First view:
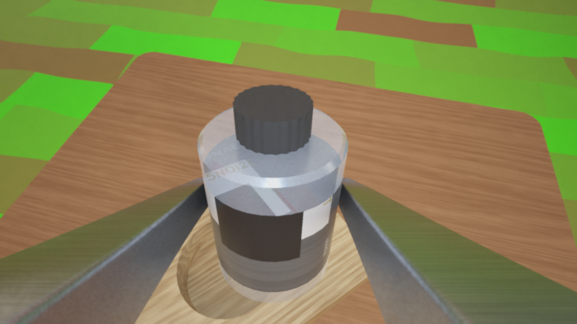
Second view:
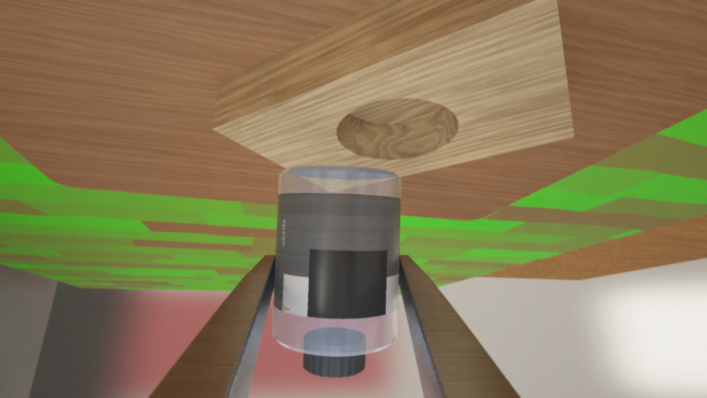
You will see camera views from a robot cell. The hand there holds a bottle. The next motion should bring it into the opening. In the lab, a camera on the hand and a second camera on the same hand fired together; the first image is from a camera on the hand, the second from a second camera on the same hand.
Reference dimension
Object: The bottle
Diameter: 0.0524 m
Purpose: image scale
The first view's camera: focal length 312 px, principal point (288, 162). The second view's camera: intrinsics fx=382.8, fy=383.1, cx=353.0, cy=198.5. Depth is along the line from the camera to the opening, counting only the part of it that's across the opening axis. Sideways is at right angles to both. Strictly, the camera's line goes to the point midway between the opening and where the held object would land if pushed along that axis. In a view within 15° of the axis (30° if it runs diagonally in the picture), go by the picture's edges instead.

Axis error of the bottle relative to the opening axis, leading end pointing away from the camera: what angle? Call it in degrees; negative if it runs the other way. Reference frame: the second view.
-17
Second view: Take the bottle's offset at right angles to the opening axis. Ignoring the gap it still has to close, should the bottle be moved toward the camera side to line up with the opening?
No
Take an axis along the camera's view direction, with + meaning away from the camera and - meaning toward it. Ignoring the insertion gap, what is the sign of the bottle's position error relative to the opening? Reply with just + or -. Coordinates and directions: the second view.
-
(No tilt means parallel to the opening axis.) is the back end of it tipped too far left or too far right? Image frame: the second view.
left
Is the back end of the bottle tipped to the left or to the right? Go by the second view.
left
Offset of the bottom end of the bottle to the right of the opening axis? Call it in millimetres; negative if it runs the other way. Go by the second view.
-25.3
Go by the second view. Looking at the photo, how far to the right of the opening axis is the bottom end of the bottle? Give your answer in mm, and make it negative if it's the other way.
-25.3
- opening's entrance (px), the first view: (228, 263)
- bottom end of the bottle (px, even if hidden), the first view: (273, 252)
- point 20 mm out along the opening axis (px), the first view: (222, 250)
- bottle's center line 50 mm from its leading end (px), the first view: (273, 174)
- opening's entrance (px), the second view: (396, 133)
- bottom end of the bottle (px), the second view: (340, 173)
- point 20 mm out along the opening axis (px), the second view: (398, 173)
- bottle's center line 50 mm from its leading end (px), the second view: (336, 290)
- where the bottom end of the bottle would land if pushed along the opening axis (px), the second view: (340, 131)
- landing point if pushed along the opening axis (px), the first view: (275, 265)
